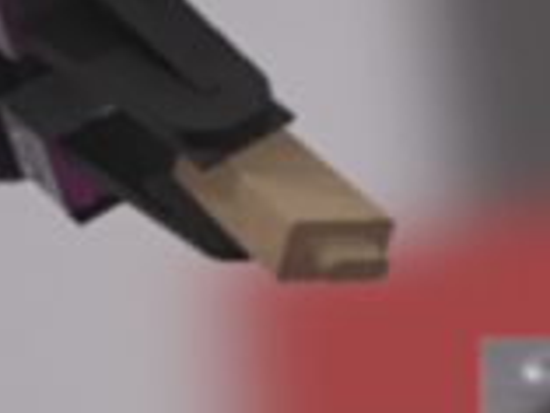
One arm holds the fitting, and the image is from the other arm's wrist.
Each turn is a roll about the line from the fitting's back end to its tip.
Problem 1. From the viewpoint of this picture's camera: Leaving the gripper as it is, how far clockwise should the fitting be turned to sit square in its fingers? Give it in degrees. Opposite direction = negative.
-28
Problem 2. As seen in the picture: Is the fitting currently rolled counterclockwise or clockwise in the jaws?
Clockwise
